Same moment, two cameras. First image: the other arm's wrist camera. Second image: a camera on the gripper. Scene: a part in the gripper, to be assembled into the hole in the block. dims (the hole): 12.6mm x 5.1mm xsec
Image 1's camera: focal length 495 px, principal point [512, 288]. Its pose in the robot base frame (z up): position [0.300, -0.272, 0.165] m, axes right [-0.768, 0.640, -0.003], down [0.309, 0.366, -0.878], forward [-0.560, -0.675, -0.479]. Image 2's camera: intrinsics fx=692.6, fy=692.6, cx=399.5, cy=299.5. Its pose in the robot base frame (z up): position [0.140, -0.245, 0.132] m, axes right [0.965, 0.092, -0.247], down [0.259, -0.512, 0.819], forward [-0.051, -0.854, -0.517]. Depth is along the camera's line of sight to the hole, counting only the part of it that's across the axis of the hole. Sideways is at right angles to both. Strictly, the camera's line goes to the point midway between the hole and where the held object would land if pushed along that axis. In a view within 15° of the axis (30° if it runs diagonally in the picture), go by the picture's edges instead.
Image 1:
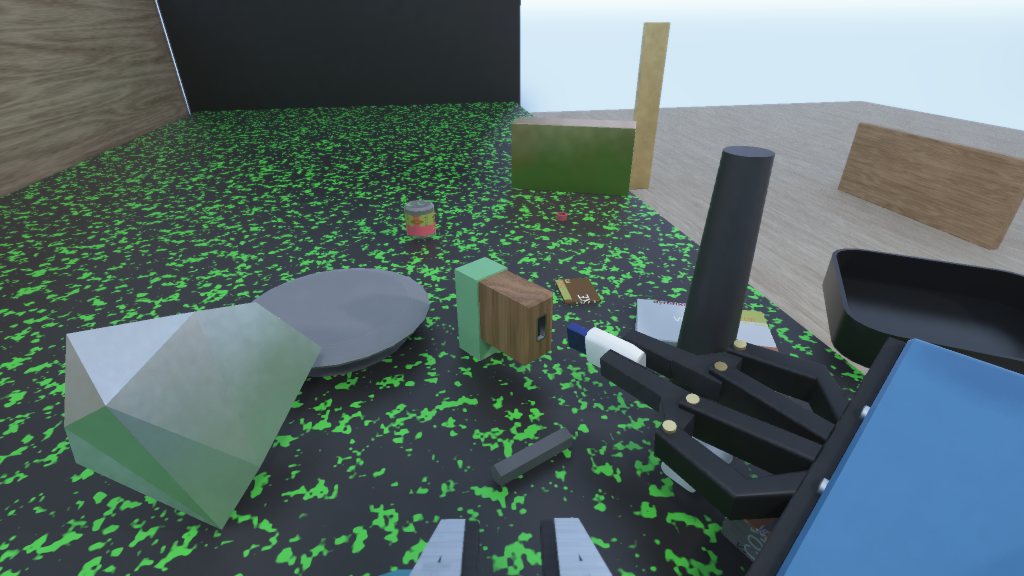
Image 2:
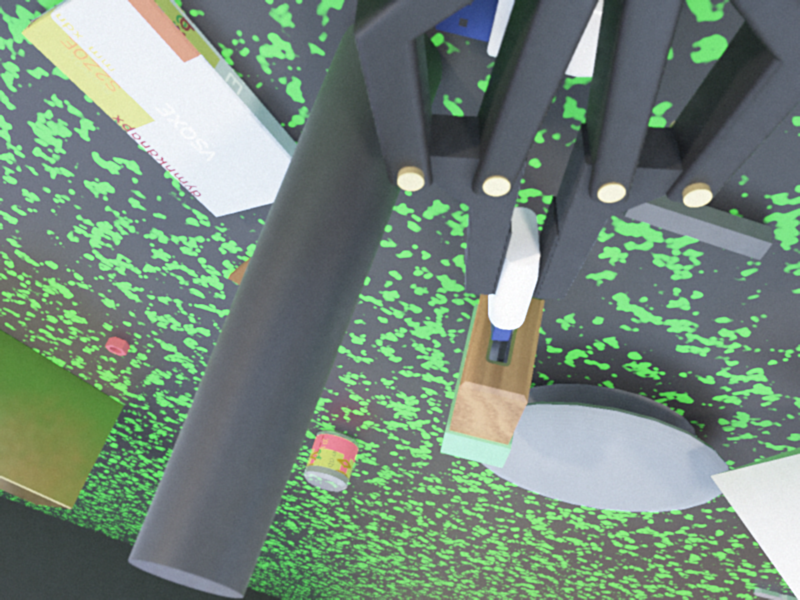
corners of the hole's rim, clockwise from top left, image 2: [496, 321], [514, 326], [506, 363], [488, 359]
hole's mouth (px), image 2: [501, 342]
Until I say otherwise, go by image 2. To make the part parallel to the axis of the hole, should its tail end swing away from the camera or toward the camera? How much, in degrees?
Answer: away, 1°
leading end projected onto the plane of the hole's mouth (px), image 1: [545, 321]
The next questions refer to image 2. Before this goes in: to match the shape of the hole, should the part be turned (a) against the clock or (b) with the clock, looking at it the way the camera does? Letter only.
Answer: b
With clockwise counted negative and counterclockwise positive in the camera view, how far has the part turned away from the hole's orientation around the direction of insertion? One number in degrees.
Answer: +11°
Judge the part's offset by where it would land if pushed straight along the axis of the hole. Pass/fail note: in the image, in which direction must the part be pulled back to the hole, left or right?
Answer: Right
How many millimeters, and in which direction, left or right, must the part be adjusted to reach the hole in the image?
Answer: 2.3 mm, right
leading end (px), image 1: [570, 334]
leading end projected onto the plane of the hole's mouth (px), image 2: [491, 348]
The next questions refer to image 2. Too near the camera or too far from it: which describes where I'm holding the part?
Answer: Too near the camera.
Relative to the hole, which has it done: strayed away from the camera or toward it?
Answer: toward
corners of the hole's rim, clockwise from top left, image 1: [538, 318], [545, 314], [544, 336], [537, 340]
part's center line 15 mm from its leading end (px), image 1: [596, 347]
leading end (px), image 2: [499, 320]
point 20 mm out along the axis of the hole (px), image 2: [513, 306]
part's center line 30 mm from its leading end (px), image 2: [516, 256]
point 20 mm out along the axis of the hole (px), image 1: [573, 345]
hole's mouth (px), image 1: [541, 327]
